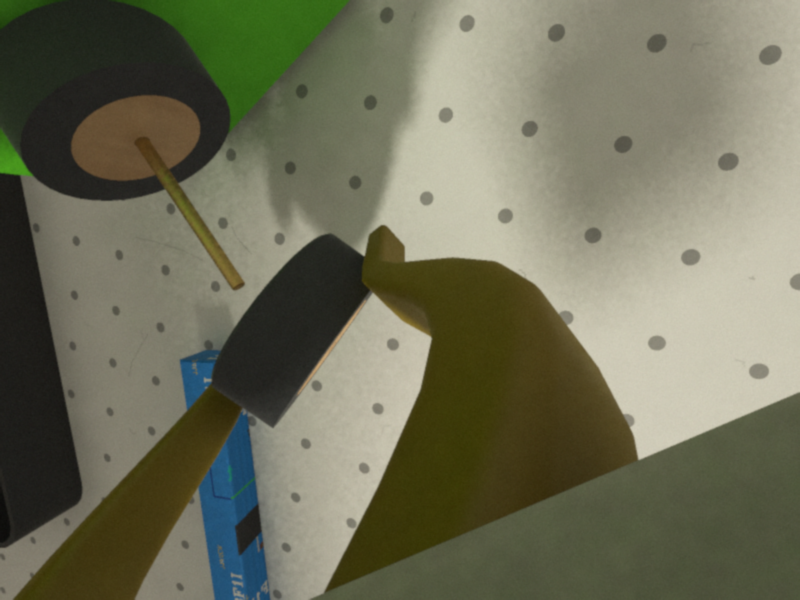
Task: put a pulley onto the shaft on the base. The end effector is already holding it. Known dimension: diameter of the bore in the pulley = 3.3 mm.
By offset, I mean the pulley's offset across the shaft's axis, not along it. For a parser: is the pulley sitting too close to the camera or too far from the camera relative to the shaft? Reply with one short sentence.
It is too far from the camera.
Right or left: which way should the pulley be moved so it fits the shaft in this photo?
left
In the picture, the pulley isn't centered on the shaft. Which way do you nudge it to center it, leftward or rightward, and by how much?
Leftward, 4.4 mm
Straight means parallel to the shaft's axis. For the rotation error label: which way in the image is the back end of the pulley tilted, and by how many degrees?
Right, 20°
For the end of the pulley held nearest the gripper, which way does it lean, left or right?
right
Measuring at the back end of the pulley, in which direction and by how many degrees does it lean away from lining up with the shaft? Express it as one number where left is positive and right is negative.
-20°
